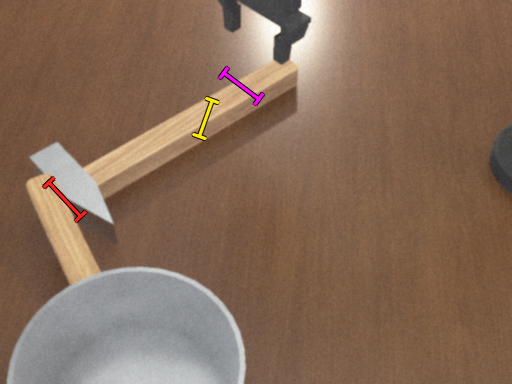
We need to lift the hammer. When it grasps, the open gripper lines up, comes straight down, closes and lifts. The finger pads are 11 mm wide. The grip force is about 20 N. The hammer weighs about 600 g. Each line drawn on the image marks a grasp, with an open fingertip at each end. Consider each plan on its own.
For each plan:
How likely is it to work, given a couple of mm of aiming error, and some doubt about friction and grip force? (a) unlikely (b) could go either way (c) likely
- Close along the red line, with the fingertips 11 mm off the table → a
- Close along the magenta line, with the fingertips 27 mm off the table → a
